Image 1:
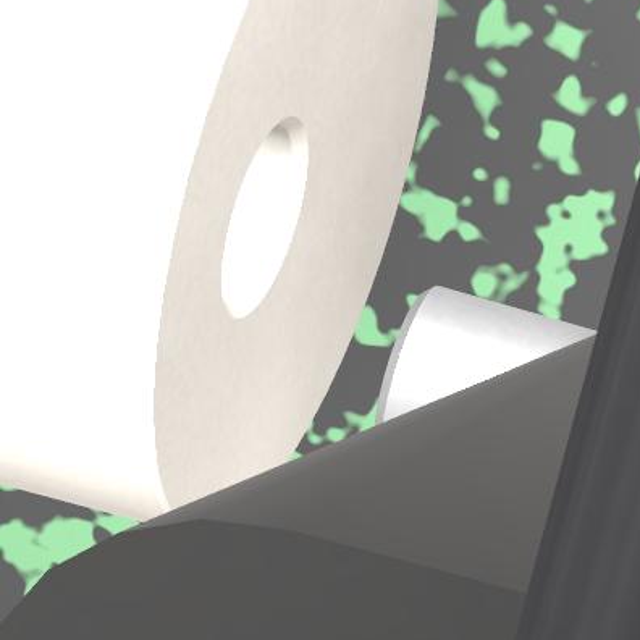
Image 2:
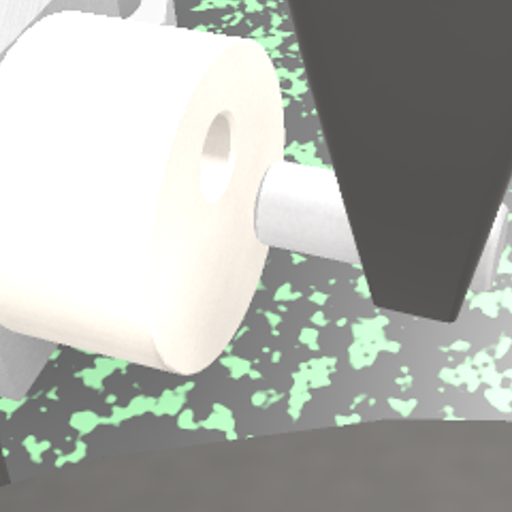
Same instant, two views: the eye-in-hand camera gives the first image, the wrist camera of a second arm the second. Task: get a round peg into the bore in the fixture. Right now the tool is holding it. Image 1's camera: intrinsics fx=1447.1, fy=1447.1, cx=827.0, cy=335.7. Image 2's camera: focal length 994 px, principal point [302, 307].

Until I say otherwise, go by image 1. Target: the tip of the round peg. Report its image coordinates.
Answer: [402, 367]

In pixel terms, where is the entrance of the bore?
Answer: [267, 217]

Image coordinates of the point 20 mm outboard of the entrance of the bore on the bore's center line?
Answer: [509, 287]

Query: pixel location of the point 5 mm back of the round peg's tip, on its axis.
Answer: [461, 383]

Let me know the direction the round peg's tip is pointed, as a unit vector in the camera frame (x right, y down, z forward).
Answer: [-0.96, -0.28, -0.09]

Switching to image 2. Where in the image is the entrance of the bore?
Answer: [219, 156]

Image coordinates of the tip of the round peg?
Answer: [267, 201]

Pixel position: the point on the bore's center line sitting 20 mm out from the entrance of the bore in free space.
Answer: [323, 176]

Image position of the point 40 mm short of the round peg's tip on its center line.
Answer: [497, 248]

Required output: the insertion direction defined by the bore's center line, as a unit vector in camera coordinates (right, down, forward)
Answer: [-0.94, -0.22, 0.26]

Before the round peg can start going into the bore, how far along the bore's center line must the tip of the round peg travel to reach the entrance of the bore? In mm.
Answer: 13.0 mm

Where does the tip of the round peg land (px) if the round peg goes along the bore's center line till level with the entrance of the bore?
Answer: [198, 187]

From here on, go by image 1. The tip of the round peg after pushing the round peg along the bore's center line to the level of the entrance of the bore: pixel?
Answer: [247, 323]

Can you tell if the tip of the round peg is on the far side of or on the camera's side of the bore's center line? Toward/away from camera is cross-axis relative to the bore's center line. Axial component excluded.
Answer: Far side

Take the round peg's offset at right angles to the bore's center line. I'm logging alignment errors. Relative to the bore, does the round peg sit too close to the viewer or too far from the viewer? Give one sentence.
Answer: It sits too far from the viewer.
